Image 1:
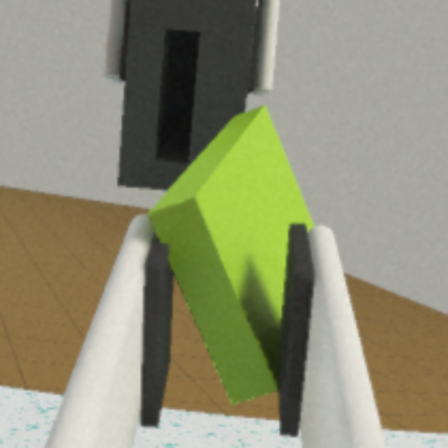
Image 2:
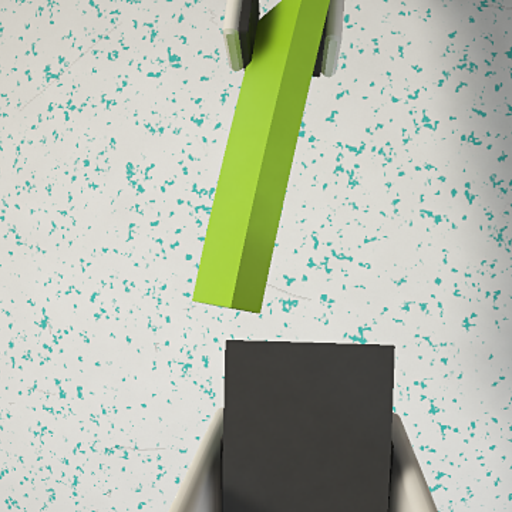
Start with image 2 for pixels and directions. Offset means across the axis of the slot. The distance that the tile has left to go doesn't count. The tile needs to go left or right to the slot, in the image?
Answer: Right
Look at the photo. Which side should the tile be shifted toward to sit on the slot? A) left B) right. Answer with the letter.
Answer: B
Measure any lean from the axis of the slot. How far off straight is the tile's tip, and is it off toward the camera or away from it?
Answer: 2°, away from the camera
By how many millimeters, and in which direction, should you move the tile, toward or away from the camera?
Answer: 13 mm toward the camera
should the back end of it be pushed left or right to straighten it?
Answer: left
